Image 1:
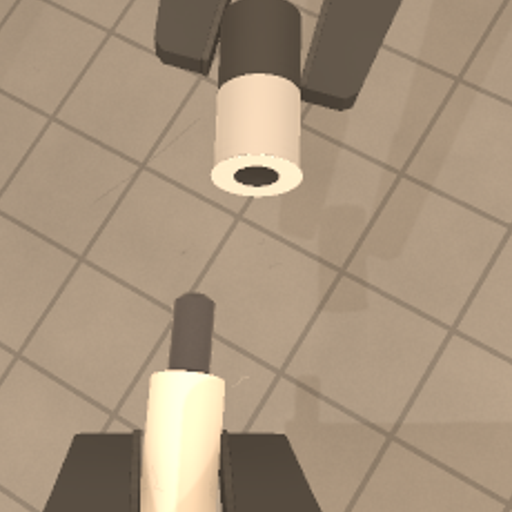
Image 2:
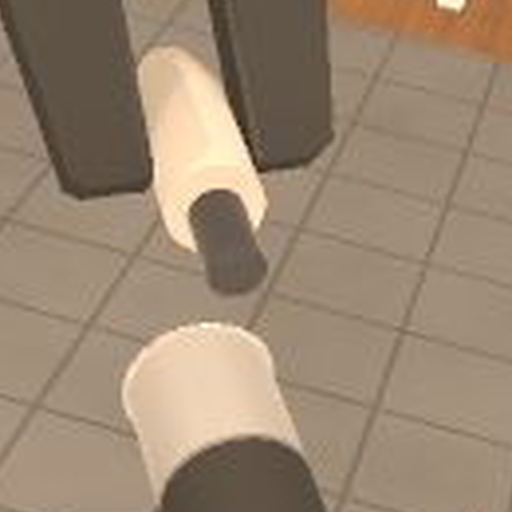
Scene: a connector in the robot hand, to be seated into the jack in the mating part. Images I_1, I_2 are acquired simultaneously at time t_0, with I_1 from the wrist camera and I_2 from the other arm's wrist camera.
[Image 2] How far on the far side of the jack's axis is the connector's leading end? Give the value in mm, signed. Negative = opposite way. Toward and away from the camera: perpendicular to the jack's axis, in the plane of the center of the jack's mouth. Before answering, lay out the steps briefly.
Image 2: tip at (239, 278), jack at (198, 385)
Image 1: tip at (195, 297), jack at (256, 176)
Let g be the gap along the axis, d the offset away from image 2's camera, and s the offset to the right in image 2
s ≈ 6.1 mm
In image 2 it looks 7.6 mm out along the axis: 0.67 g - 0.74 d + 0.03 s = 7.6
In image 1 it looks 15.6 mm out along the axis: 0.89 g + 0.42 d - 0.16 s = 15.6
Solving: g = 16.4 mm, d = 4.8 mm
So: 4.8
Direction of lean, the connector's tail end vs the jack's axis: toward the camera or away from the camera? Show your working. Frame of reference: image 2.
Tip at (239, 278)
30 mm back along its center line: (178, 107)
If it were straight, that would be at (168, 100)
The difference has a component of 9.9 px away from the camera
At about 8.44 px/mm, that's 9.9 / 8.44 = 1.2 mm
Its tail end leans asin(1.2 / 30) = 2° that way, so its tip points toward the camera
So: Away
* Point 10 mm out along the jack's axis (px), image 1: (254, 246)
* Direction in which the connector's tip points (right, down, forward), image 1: [0.10, -0.95, 0.29]
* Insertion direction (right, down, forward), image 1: [0.06, -0.95, 0.32]
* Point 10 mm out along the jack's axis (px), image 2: (172, 307)
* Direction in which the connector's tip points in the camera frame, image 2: [0.20, 0.59, -0.78]
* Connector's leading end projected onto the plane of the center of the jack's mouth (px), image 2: (287, 400)
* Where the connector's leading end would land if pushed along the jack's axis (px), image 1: (200, 183)
